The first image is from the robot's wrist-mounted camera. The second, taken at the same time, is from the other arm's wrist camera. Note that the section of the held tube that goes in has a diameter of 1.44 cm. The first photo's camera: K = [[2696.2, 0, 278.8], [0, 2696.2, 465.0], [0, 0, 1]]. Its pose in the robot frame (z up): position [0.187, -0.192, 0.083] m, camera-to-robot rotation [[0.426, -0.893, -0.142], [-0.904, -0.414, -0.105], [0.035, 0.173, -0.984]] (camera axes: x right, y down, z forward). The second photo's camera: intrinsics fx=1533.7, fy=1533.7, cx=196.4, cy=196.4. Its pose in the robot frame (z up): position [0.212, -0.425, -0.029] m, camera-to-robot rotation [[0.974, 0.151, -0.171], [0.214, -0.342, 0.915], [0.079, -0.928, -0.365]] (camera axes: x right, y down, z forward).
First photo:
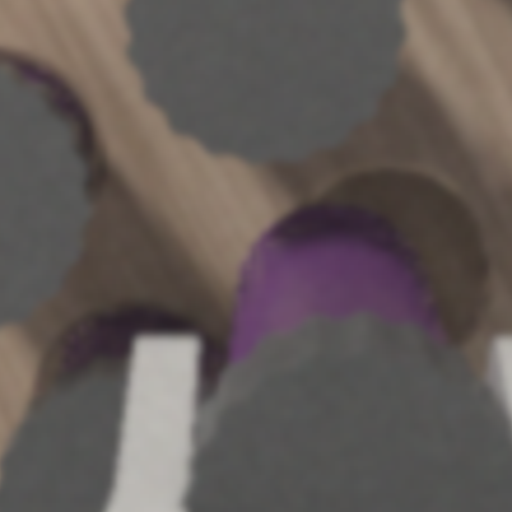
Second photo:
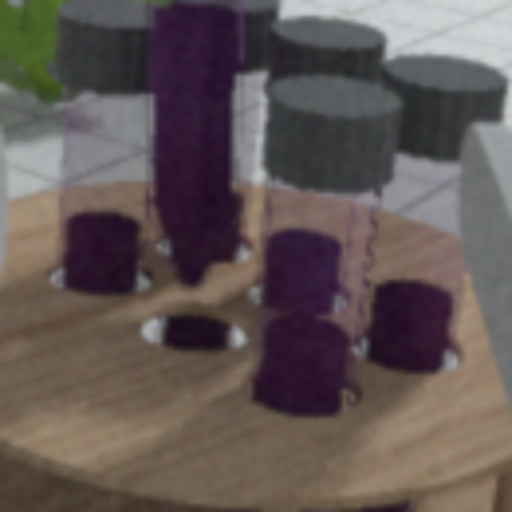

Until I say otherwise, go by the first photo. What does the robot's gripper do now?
Swing the held tube's back end 2.0 degrees to the right and 3.5 degrees toward the top of the picture, pivoting on its leading end. Shift the held tube 5.0 mm to the right. Then slide it straight in.
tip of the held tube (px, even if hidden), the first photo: (328, 270)
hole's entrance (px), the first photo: (388, 270)
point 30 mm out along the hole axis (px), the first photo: (420, 313)
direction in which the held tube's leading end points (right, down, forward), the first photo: [0.00, -0.23, 0.97]
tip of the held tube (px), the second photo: (191, 287)
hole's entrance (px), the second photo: (194, 326)
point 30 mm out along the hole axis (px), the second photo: (210, 143)
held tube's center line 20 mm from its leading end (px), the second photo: (193, 166)
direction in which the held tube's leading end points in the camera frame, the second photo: [-0.01, 0.94, 0.35]
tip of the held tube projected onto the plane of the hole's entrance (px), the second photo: (189, 311)
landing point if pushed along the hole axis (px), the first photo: (326, 265)
